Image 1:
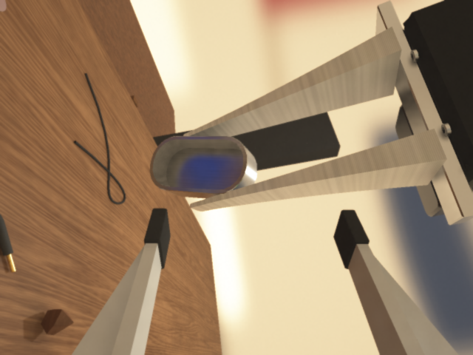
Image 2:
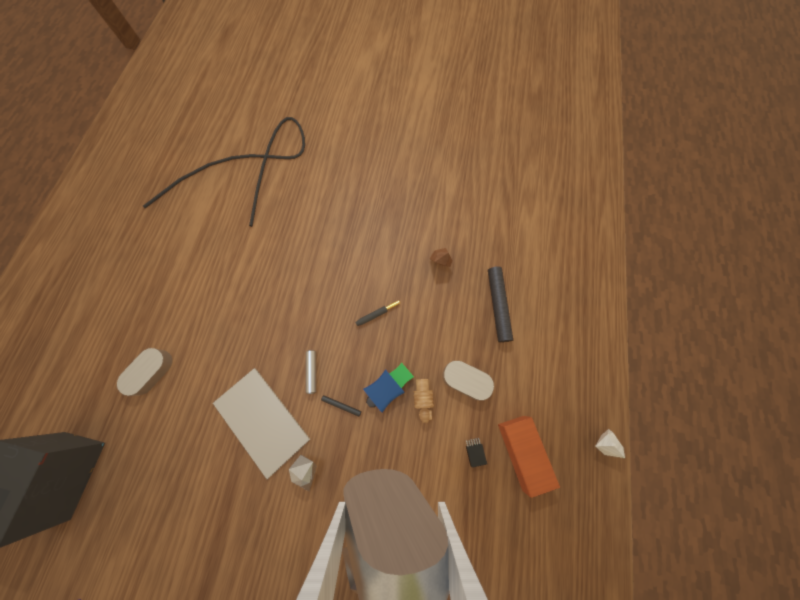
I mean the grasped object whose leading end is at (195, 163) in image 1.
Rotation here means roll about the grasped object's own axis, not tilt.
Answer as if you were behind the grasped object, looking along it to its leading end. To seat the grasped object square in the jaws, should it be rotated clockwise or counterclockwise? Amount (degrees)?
18 degrees clockwise
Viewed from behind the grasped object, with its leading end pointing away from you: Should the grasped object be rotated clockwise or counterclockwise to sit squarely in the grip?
clockwise
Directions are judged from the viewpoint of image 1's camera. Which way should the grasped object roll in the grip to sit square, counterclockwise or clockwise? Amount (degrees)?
18 degrees counterclockwise
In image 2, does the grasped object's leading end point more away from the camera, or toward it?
away
